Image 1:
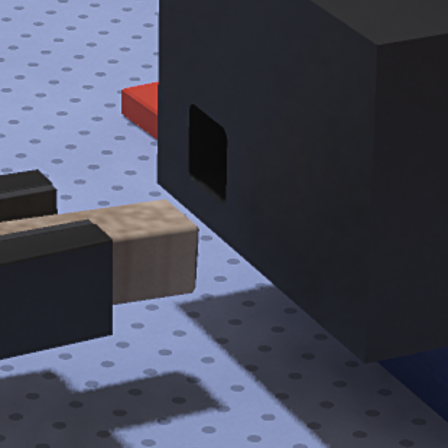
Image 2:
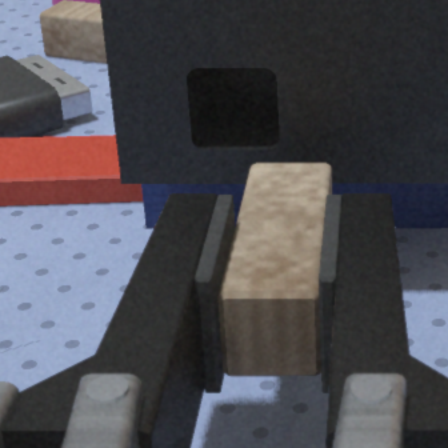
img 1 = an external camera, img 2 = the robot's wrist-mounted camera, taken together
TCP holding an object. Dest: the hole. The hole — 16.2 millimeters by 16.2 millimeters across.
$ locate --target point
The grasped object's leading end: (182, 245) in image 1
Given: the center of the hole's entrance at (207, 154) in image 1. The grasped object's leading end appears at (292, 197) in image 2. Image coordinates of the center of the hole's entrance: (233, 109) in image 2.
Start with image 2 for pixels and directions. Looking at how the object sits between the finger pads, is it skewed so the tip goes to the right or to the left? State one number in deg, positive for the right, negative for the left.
0

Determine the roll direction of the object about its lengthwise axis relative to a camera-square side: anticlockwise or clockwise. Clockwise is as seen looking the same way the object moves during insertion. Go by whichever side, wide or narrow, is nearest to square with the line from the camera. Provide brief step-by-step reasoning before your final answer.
Across its tip, its midline runs from (256, 198) to (327, 197)
Square to the camera, that would run from (257, 192) to (327, 203)
So it's rolled about 10° anticlockwise
Answer: Anticlockwise

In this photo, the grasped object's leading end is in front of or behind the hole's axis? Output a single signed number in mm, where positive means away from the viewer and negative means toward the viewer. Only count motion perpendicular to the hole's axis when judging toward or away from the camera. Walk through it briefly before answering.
Image 2: tip at (292, 197), hole at (233, 109)
Image 1: tip at (182, 245), hole at (207, 154)
Let g be the gap along the axis, d the offset away from image 2's camera, and s the offset to the right in image 2
s ≈ 13.6 mm
In image 2 it looks 12.0 mm out along the axis: 0.42 g + 0.9 d - 0.07 s = 12.0
In image 1 it looks 7.8 mm out along the axis: 0.91 g + 0.27 d - 0.32 s = 7.8
Solving: g = 10.5 mm, d = 9.5 mm
Answer: +9.5

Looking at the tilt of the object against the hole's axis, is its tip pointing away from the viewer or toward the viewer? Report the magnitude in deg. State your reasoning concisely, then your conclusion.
If it were straight, the object would be seen about 29° from end-on
It's seen about 26° from end-on
Its back end leans 29 - 26 = 3° toward the viewer, so its tip points away from the viewer
Answer: 3 deg away
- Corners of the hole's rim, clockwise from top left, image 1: (189, 100), (227, 130), (226, 209), (188, 177)
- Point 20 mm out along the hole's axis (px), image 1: (112, 171)
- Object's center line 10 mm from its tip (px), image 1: (134, 252)
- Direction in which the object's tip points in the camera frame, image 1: [0.94, -0.11, 0.32]
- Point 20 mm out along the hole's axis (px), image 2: (218, 158)
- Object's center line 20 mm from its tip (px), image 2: (283, 252)
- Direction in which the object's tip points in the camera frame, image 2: [-0.01, -0.39, 0.92]
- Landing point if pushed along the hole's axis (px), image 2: (296, 170)
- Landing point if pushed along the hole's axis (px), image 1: (232, 235)

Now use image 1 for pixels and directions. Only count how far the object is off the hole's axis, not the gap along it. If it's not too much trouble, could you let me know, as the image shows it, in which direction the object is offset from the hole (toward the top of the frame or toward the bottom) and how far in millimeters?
Toward the bottom of the frame, 16.1 mm

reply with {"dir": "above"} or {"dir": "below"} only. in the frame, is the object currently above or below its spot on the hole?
{"dir": "below"}

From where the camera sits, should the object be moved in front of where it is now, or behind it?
behind

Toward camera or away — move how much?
4.1 mm away from the camera.
